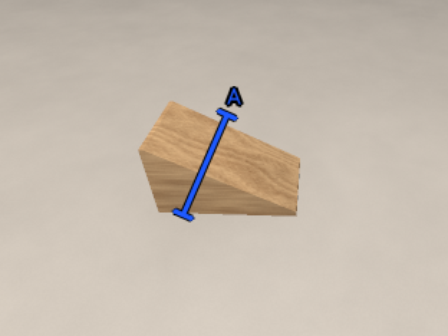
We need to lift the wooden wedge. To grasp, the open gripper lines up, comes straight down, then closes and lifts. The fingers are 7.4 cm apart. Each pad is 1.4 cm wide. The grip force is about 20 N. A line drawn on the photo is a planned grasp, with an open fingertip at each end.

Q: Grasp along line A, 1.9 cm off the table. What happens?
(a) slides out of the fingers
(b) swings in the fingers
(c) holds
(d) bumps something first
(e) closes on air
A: c
